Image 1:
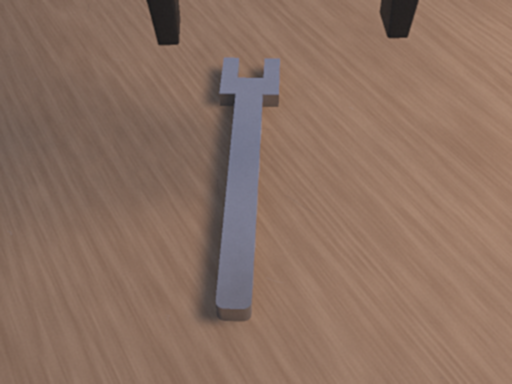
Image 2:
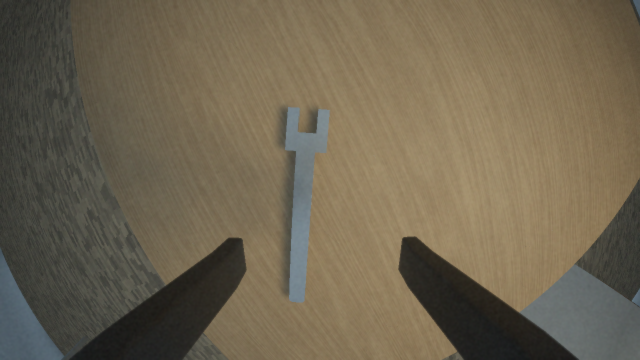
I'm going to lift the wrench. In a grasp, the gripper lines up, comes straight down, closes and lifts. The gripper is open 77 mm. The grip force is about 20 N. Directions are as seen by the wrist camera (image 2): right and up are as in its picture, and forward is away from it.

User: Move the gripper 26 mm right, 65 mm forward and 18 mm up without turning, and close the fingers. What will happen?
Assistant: A finger hits the wrench on the way in.

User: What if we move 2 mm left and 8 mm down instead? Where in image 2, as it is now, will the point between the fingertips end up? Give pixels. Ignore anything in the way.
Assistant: (318, 272)

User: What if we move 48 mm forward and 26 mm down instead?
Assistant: (321, 271)

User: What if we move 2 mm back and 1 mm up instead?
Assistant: (322, 257)
